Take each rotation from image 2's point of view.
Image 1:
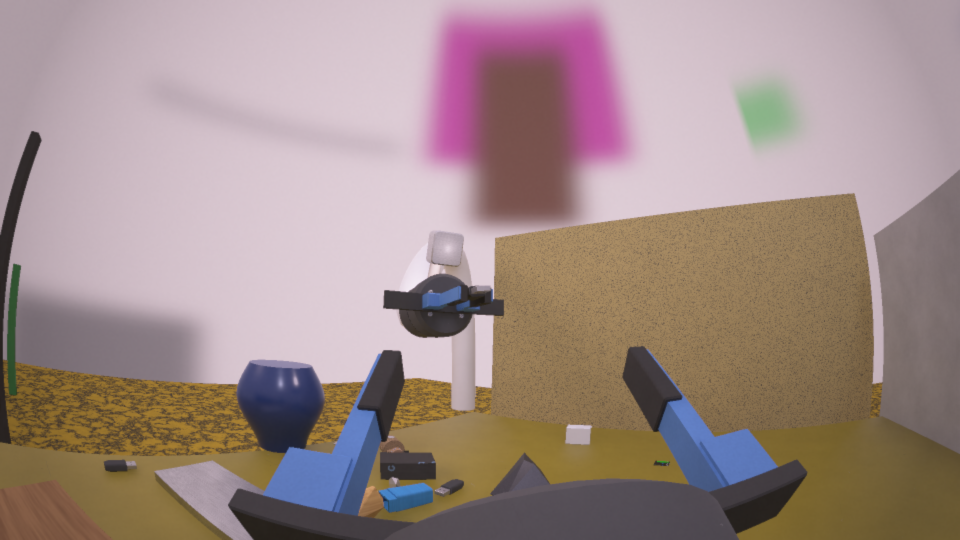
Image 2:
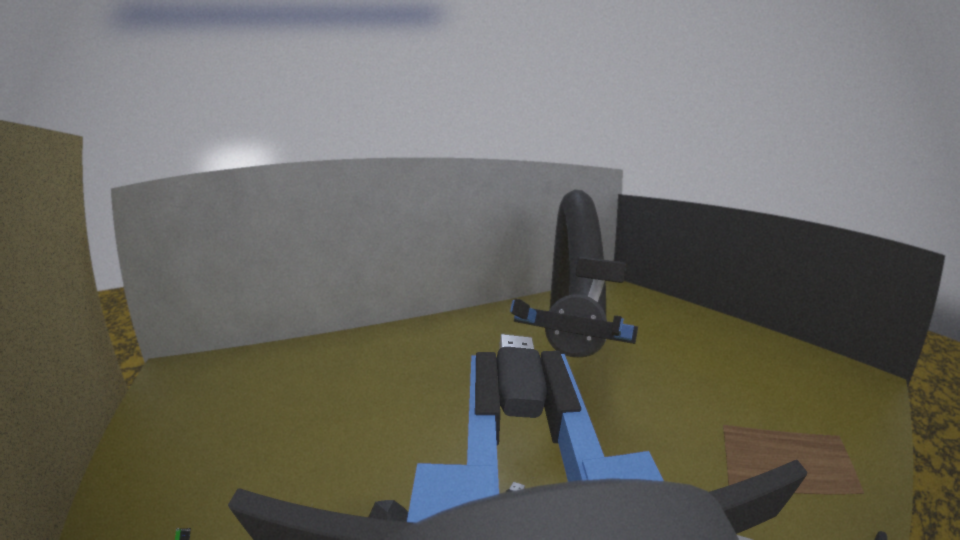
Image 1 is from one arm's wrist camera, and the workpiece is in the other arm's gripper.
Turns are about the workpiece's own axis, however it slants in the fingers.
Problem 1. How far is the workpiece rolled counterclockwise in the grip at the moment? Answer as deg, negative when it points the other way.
-7
